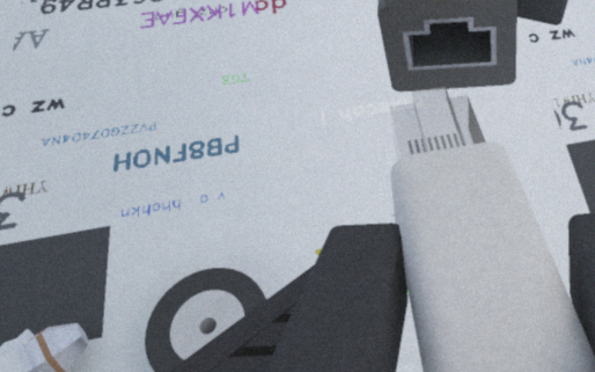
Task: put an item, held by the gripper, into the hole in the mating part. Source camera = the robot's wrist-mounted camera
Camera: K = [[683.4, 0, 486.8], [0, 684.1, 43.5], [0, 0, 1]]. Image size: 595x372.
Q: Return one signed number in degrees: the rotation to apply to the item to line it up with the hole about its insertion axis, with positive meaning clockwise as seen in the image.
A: -4
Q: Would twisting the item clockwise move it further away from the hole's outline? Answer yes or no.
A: Yes
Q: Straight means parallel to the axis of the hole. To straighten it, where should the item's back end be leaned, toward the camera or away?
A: It should be leaned away from the camera.
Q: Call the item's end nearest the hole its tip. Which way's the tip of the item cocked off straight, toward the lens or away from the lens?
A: Away
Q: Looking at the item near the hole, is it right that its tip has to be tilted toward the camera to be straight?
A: Yes
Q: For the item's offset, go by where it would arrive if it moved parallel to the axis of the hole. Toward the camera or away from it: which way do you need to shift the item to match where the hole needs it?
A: Toward
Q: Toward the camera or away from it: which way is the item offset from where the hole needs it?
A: Away
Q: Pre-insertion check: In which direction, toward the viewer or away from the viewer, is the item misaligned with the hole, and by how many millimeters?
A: Away from the viewer, 5.6 mm
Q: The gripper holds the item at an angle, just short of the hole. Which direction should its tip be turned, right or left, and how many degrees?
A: Right, 10 degrees
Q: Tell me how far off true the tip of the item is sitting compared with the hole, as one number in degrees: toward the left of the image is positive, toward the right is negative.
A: 10°
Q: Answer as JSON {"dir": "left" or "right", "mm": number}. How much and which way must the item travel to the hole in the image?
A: {"dir": "right", "mm": 3.4}
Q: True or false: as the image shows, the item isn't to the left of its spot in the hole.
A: False
